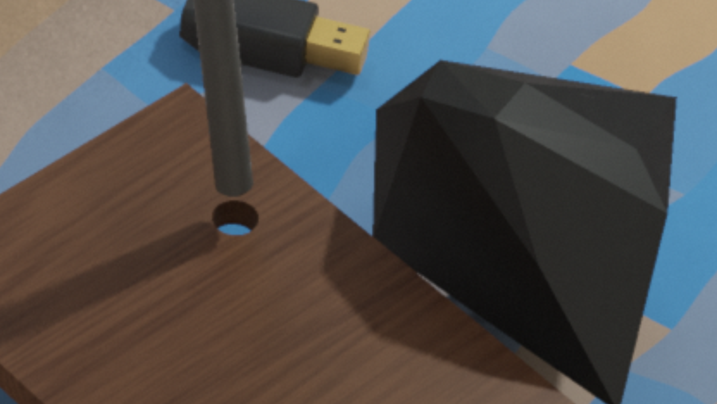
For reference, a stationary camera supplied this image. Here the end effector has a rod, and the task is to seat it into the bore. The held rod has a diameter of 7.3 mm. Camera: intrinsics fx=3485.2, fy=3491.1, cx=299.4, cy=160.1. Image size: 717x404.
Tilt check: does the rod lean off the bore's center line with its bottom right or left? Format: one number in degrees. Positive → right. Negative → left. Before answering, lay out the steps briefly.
Bottom at (234, 188)
30 mm back along its center line: (219, 54)
If it were straight, that would be at (243, 75)
The difference has a component of 25.7 px left
At about 5.46 px/mm, that's 25.7 / 5.46 = 4.7 mm
Its rear end leans asin(4.7 / 30) = 9° that way, so its bottom points right
Final answer: +9

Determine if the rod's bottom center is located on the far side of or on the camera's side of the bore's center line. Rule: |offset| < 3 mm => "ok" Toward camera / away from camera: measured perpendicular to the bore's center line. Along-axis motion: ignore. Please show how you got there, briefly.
Bottom at (234, 188), bore at (235, 217)
Gap along the axis ≈ 7.3 mm
Pushed straight in, it lands at (232, 215)
Its miss has a component of 2.3 px away from the camera
Scale that way ≈ 3.84 px/mm
Offset = 2.3 / 3.84 = 0.6 mm
Final answer: ok

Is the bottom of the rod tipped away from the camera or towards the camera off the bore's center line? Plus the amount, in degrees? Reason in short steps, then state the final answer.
Bottom at (234, 188)
30 mm back along its center line: (219, 54)
If it were straight, that would be at (243, 75)
The difference has a component of 23.4 px away from the camera
At about 3.82 px/mm, that's 23.4 / 3.82 = 6.1 mm
Its rear end leans asin(6.1 / 30) = 12° that way, so its bottom points towards the camera
Final answer: towards, 12 degrees
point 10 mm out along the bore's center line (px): (238, 181)
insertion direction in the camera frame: [-0.07, 0.69, 0.72]
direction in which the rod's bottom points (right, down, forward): [0.08, 0.83, 0.55]
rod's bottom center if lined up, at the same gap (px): (237, 191)
